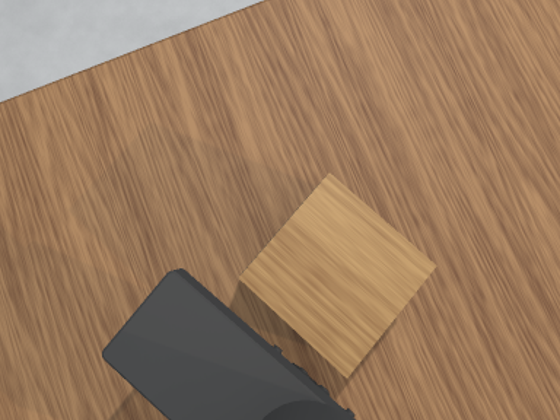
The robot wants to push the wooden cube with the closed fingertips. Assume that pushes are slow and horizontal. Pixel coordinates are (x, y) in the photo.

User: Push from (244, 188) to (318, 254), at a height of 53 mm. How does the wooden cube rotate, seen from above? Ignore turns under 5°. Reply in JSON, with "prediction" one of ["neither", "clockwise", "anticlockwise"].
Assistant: {"prediction": "neither"}
